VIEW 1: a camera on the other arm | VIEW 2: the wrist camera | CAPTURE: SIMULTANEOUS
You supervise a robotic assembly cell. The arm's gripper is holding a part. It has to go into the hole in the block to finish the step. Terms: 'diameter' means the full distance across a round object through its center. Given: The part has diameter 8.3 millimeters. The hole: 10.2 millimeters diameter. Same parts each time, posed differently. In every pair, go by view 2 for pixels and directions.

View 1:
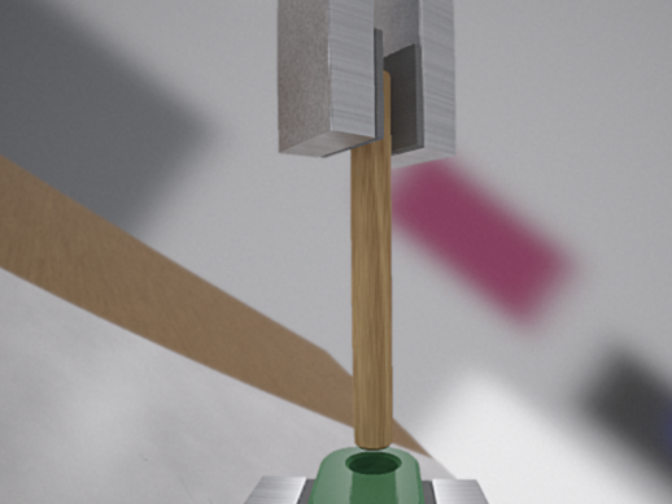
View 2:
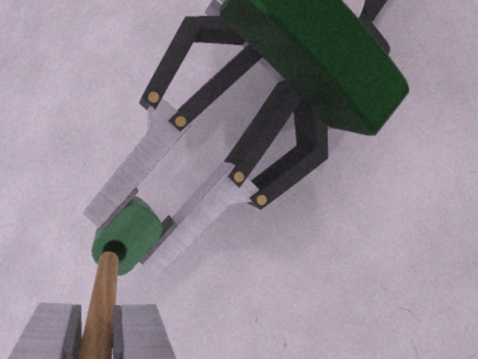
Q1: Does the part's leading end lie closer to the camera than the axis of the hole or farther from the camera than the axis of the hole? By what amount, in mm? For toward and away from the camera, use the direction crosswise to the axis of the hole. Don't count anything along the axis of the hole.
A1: farther, 2.9 mm

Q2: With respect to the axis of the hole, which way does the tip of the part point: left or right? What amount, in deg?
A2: right, 2°

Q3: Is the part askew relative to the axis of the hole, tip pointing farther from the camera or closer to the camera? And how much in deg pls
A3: closer, 4°
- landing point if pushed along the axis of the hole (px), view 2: (109, 258)

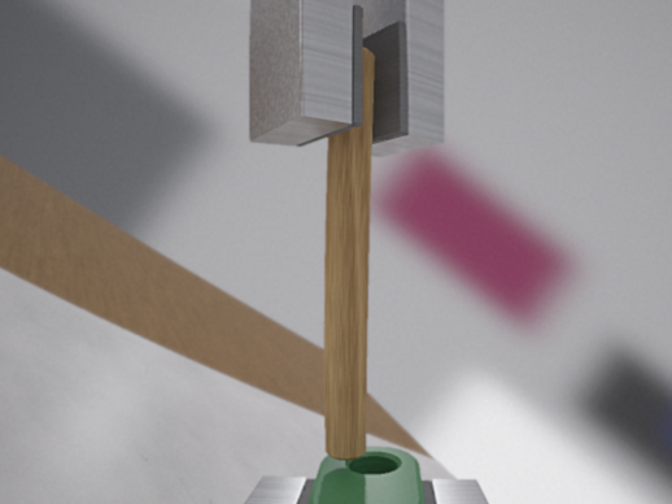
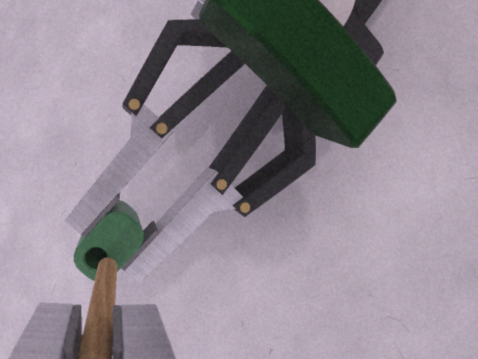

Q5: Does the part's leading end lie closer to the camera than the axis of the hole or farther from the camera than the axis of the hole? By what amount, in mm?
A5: farther, 1.9 mm

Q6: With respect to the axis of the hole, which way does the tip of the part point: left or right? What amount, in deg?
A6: right, 1°

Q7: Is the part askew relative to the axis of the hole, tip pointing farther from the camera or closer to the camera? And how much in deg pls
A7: 0°
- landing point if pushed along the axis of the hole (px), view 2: (107, 264)

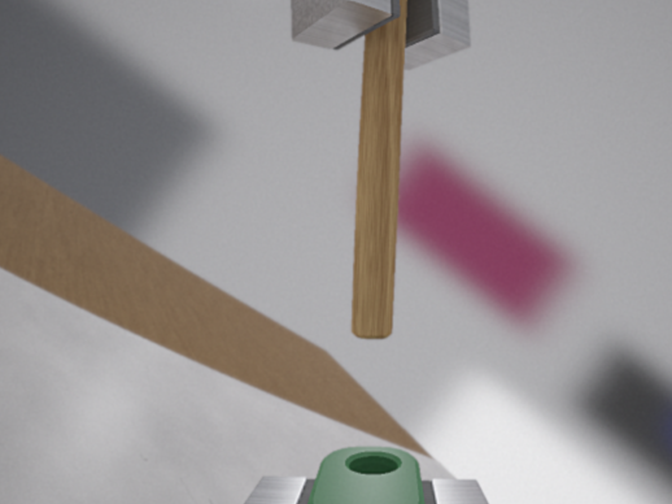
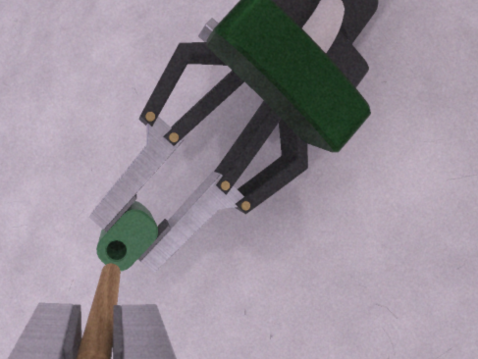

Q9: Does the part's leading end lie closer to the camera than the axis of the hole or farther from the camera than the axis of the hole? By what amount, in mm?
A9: farther, 3.0 mm

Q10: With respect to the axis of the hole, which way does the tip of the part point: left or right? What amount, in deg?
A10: right, 2°

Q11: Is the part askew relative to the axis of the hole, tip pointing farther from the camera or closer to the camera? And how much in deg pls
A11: farther, 2°
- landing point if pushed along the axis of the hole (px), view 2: (112, 256)

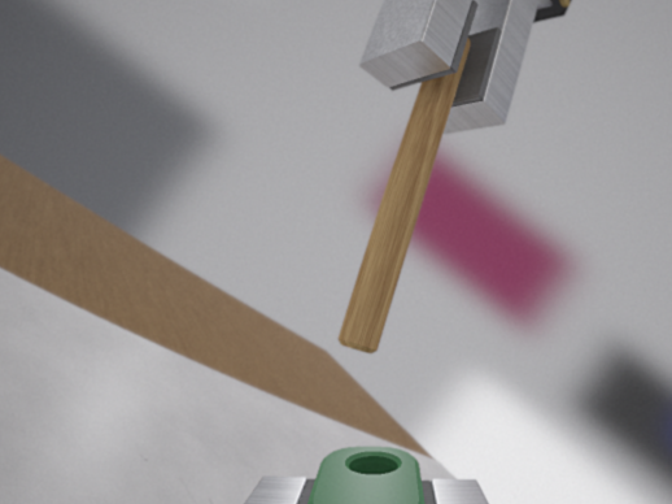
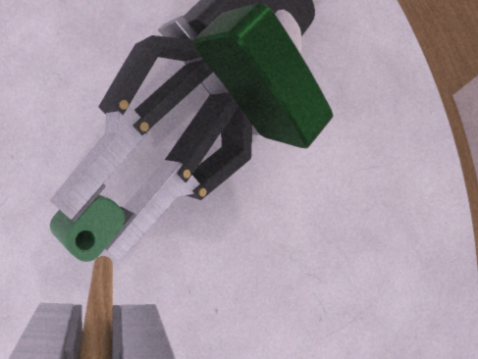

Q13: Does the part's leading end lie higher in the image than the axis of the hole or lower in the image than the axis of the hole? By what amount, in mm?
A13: lower, 4.6 mm

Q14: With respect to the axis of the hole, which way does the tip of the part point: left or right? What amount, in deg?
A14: right, 22°
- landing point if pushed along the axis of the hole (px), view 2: (86, 249)
